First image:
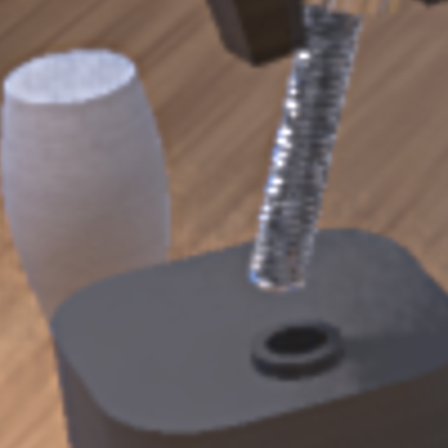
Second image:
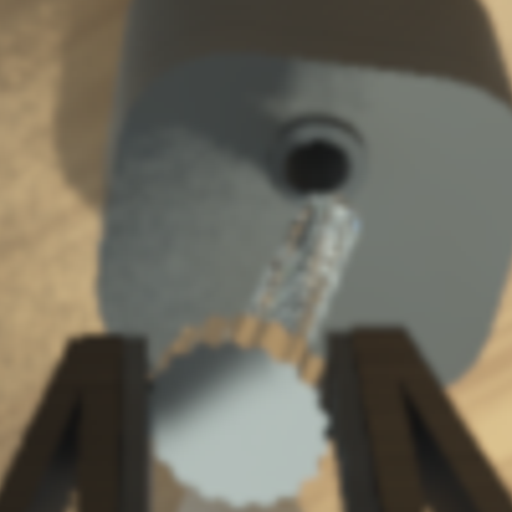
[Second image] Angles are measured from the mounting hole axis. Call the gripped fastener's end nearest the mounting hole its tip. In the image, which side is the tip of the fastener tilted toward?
Right
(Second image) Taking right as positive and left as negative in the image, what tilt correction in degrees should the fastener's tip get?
-14°
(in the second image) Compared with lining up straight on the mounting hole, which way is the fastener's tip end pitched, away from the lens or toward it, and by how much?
Away from the lens, 10°
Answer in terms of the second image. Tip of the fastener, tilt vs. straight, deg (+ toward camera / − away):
-10°
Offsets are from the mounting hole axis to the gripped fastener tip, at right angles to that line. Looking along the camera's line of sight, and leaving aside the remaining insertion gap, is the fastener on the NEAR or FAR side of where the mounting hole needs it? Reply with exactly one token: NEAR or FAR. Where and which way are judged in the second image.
FAR
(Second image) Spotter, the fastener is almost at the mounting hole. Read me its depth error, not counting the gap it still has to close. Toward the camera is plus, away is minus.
-1.8 mm
